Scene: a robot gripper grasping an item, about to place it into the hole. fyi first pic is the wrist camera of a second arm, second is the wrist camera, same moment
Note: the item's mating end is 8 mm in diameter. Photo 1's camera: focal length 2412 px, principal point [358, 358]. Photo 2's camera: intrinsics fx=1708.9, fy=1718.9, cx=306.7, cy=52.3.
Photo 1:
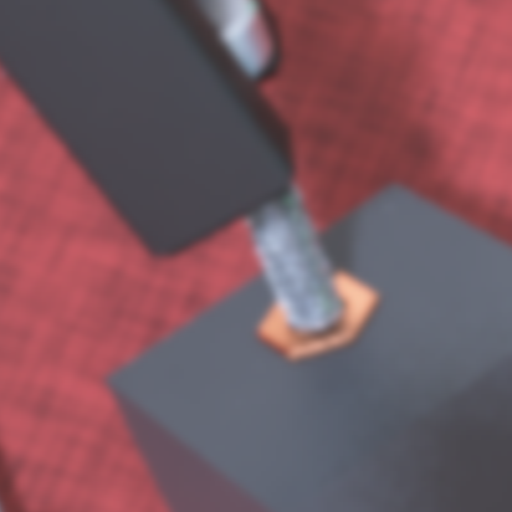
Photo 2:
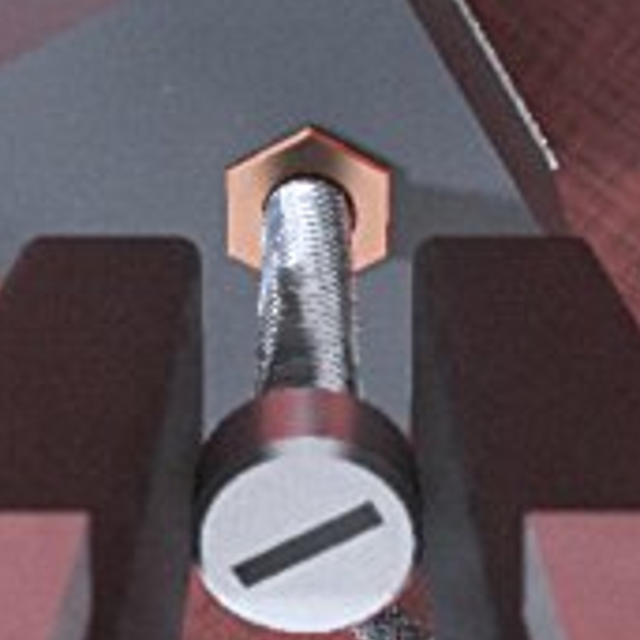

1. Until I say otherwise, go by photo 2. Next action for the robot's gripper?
It's lined up and straight, so slide it straight in.
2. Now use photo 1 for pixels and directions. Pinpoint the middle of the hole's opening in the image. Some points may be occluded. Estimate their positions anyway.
[316, 312]
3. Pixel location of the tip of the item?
[316, 312]
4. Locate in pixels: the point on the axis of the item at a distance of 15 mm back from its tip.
[278, 222]
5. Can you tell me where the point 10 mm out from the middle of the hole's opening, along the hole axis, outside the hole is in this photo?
[291, 252]
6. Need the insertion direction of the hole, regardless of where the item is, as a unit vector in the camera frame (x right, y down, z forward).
[0.31, 0.76, 0.58]
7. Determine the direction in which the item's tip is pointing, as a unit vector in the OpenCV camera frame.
[0.31, 0.76, 0.58]
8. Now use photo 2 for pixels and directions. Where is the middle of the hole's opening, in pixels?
[309, 216]
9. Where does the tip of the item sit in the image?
[307, 217]
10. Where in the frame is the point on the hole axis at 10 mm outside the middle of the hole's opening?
[309, 271]
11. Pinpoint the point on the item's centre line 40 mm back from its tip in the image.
[307, 489]
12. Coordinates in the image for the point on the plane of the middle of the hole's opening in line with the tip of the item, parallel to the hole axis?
[307, 216]
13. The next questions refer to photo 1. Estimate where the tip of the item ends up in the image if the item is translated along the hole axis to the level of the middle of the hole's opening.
[316, 313]
